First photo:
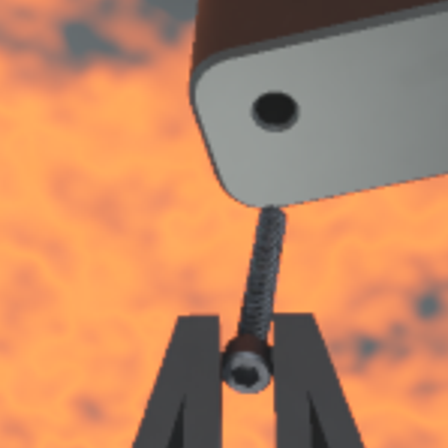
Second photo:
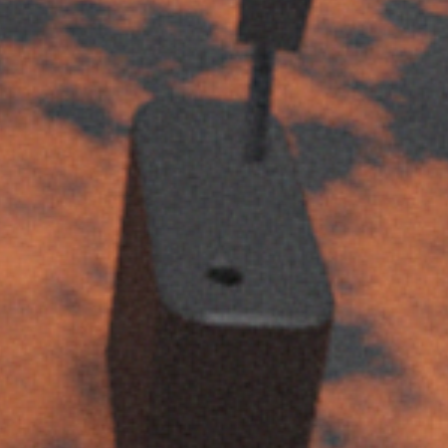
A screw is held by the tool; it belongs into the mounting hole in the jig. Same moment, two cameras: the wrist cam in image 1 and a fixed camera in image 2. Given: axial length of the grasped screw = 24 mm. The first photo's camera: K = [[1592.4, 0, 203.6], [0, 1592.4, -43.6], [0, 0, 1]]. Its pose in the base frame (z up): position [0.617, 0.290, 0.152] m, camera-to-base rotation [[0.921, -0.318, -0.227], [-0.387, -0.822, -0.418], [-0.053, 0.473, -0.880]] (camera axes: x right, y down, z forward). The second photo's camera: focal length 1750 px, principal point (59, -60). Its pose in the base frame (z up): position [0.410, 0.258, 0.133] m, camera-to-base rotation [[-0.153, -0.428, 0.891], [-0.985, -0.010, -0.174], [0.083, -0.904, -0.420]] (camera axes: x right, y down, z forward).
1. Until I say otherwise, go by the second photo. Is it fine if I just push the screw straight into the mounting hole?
No. Tilt the screw's rear end 3 deg right and 5 deg away from the camera, pivoting on its tip. Shift the screw 1.3 mm left. Then slide it straight in.
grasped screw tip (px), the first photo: (272, 216)
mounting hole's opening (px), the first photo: (275, 112)
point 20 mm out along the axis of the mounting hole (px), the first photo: (272, 226)
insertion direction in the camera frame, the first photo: [0.05, -0.47, 0.88]
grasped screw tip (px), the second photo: (253, 159)
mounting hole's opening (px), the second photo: (225, 273)
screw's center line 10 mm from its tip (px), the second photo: (260, 89)
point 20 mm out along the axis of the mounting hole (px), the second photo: (246, 133)
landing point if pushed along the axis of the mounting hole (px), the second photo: (236, 275)
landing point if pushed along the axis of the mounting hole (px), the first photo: (275, 122)
